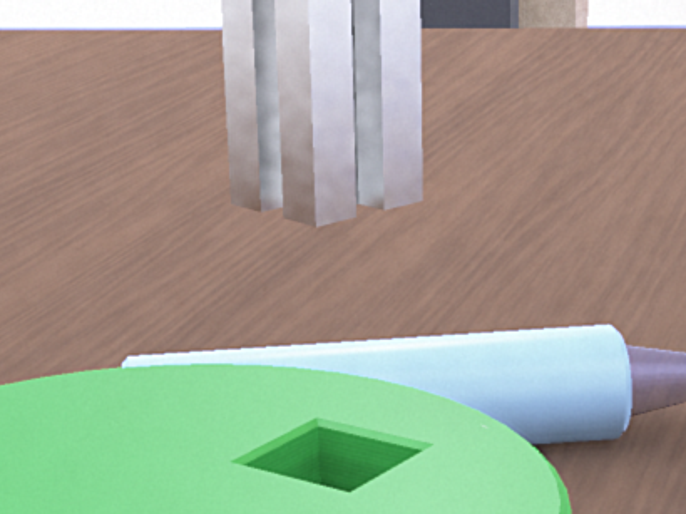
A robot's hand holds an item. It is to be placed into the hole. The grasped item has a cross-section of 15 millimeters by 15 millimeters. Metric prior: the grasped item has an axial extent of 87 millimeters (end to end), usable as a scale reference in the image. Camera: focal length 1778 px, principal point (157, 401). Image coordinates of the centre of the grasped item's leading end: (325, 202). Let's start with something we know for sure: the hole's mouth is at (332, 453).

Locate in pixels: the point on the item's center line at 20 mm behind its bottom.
(319, 19)
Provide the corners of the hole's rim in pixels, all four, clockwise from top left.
(238, 461), (317, 420), (425, 445), (348, 489)
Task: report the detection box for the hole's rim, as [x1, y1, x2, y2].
[238, 420, 425, 489]
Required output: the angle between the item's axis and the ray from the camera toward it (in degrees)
76.2°
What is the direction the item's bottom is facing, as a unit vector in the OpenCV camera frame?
[0.06, 0.94, 0.34]
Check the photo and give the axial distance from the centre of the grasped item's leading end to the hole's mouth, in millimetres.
29.8 mm
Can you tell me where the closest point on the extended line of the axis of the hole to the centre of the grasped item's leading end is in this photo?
(323, 202)
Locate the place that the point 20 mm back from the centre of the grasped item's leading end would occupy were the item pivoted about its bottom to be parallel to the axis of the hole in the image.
(319, 19)
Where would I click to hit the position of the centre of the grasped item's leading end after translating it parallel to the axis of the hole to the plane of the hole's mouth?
(334, 452)
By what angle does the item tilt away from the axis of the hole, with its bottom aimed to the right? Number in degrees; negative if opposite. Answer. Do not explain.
-0.1
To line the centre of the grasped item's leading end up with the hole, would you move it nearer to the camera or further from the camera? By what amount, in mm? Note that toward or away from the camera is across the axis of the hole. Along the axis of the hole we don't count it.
nearer, 0.1 mm
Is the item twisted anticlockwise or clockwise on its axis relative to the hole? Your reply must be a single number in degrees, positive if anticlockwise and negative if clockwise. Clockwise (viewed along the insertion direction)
-14.5
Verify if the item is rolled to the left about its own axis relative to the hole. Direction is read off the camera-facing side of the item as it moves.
yes
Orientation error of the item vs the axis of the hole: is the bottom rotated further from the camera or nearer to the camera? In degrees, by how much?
0.0°
